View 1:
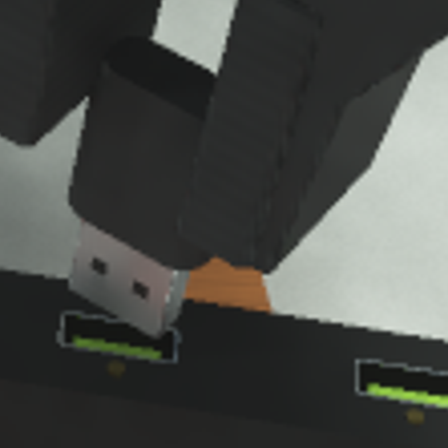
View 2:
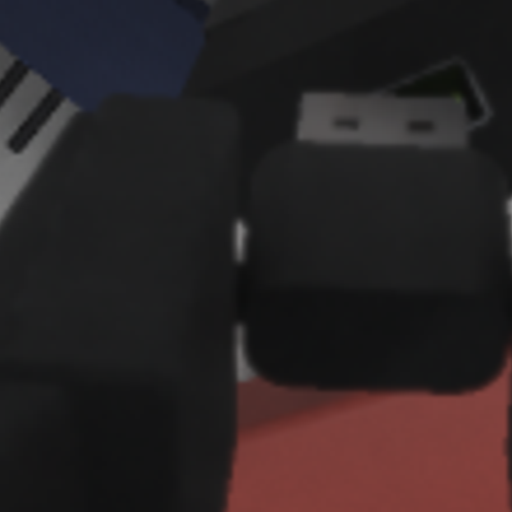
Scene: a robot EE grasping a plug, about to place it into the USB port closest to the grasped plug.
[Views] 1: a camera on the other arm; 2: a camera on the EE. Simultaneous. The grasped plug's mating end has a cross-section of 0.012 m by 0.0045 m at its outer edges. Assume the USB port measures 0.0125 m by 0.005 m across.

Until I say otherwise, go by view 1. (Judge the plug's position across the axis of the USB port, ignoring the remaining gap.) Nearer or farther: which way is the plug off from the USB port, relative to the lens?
Farther
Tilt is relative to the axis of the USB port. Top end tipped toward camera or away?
toward
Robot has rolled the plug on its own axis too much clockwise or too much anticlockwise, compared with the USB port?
clockwise
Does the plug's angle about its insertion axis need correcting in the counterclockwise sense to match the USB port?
Yes.
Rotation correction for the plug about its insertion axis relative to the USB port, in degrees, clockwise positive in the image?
-28
